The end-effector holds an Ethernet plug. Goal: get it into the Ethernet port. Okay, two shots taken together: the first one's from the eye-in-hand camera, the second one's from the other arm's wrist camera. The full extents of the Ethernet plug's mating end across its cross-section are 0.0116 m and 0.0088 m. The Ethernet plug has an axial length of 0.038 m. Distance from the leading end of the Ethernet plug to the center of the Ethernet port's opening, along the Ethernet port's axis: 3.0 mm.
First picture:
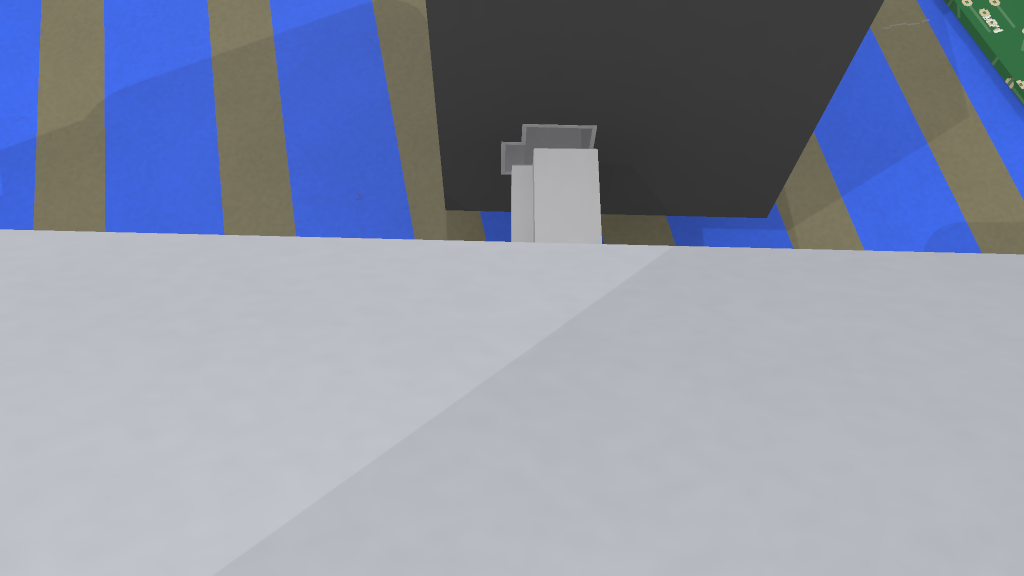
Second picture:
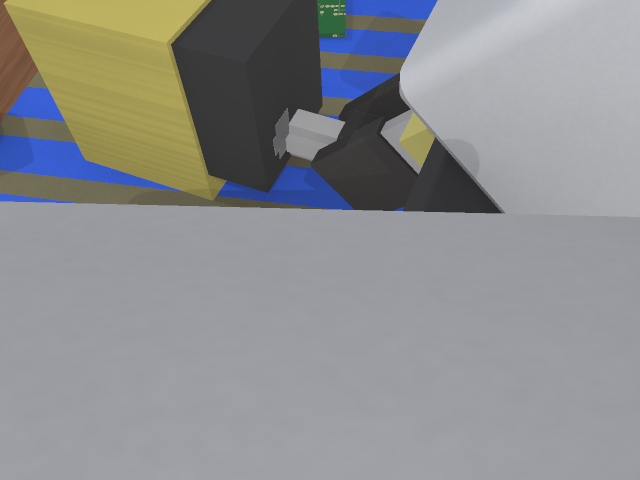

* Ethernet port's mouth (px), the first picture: (555, 159)
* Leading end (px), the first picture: (561, 175)
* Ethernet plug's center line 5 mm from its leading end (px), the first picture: (562, 216)
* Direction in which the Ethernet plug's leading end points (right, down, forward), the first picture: [0.00, -0.92, 0.40]
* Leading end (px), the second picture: (293, 131)
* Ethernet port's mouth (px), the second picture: (283, 133)
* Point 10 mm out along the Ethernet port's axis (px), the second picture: (316, 142)
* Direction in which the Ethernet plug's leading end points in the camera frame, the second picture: [-0.93, -0.31, 0.22]
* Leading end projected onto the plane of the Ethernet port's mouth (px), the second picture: (284, 129)
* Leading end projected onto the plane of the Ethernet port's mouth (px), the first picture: (561, 153)
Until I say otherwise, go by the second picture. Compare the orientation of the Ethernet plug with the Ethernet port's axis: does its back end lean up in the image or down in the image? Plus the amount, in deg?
0.9° down
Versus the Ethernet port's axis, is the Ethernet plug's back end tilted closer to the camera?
No
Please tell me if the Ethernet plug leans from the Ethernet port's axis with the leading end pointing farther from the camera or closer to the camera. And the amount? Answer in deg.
2.7° closer
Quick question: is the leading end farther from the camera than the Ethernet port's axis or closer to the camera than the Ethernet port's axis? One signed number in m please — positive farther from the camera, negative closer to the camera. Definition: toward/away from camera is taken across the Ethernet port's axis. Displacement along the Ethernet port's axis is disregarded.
-0.0006
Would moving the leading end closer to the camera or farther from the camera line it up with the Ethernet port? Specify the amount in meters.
0.0006 m farther
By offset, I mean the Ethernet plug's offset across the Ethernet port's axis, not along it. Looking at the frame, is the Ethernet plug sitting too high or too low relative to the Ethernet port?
Too high
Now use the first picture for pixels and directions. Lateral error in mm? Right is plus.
0.6 mm
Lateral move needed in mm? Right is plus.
-0.6 mm
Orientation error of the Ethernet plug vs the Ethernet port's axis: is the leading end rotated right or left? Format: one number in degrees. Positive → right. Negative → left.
-0.9
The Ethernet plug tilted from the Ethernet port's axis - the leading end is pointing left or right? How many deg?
0.9° left
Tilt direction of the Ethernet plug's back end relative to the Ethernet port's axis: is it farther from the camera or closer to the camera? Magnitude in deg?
2.7° farther
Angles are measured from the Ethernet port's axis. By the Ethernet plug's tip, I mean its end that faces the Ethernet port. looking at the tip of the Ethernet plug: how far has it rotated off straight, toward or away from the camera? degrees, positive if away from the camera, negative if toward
-2.7°
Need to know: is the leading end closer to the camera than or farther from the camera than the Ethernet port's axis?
Closer
